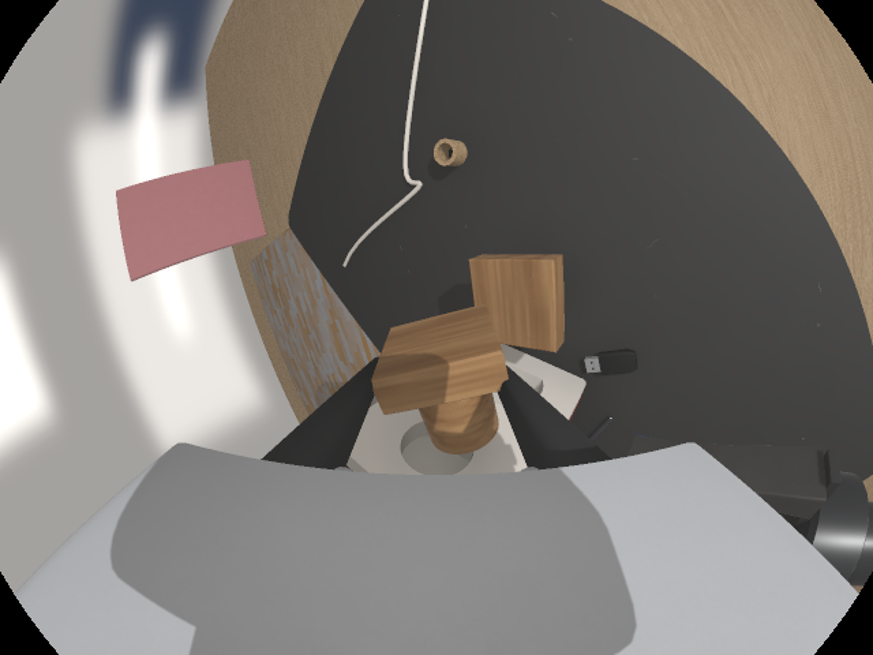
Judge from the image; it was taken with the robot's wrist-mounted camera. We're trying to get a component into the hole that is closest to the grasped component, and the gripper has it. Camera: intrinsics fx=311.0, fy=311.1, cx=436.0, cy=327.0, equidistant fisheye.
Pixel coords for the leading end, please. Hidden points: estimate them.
[464, 429]
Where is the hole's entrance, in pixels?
[437, 446]
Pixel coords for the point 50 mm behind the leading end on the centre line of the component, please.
[441, 356]
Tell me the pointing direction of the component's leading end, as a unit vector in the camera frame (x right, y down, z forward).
[0.27, 0.88, 0.38]
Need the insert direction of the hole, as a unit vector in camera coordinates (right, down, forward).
[-0.06, 0.86, 0.51]
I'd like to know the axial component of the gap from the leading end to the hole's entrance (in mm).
11.4 mm
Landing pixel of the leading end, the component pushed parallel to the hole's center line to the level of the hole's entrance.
[462, 441]
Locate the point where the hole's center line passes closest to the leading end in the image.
[438, 434]
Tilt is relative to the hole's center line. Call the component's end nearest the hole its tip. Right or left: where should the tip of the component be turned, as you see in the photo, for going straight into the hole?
left
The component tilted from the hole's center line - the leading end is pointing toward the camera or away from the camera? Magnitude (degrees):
toward, 4 deg
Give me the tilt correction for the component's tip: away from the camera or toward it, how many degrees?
Away from the camera, 4°
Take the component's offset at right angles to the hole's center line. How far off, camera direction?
6.1 mm too far from the camera.
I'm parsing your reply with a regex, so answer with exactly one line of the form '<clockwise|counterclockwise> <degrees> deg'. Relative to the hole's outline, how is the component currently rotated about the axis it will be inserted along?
counterclockwise 38 deg
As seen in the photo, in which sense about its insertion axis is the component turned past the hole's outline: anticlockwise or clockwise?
anticlockwise
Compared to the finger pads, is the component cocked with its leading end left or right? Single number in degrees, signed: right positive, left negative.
+16
